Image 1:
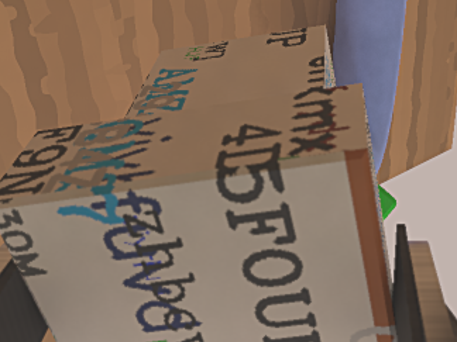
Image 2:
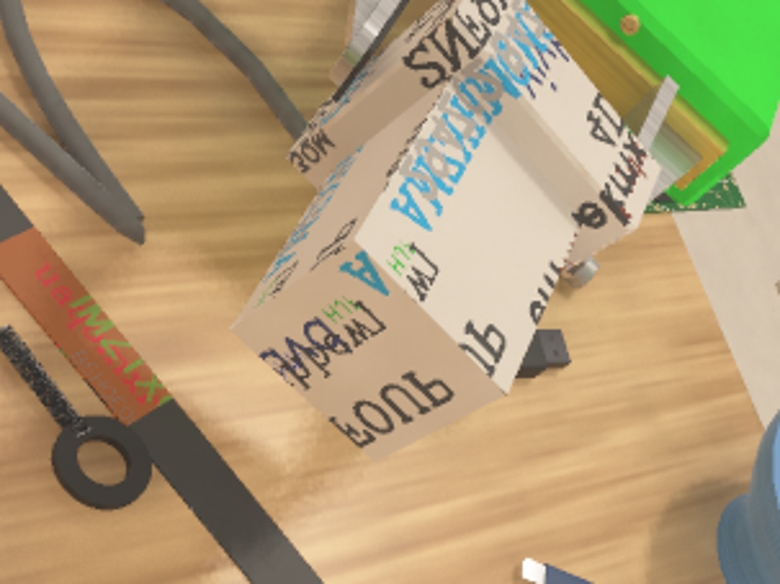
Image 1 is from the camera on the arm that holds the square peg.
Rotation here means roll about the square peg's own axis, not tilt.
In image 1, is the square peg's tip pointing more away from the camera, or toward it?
away
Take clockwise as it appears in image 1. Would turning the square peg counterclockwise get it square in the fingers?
no
